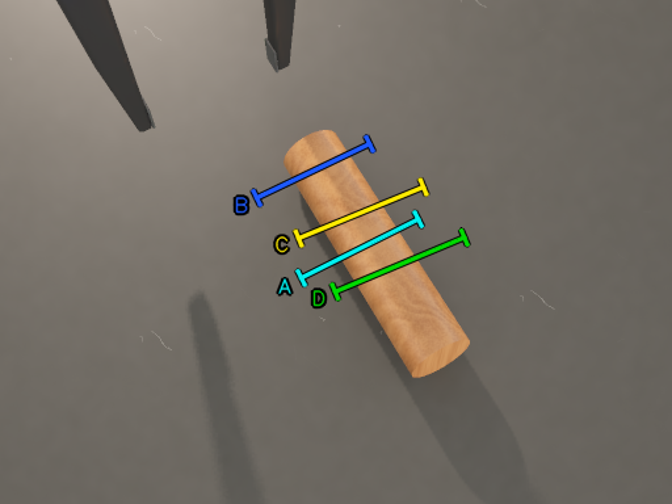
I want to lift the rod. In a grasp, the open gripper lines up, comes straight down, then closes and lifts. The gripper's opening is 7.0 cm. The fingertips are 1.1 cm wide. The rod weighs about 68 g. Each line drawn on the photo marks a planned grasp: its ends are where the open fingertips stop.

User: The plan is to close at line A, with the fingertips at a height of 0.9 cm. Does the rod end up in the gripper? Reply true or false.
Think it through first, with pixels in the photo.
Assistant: Open fingertips: (301, 277) and (418, 219)
Way in: clear.
The fingers overlap it by 2.4 cm from their tips.
Width at the pads: 3.2 cm
Once gripped, the pads press on it head-on.
Weight: about 68 g
Center of mass: (372, 249), 0.6 cm horizontally from the middle of where it's gripped
The pads can hold that.
Answer: true
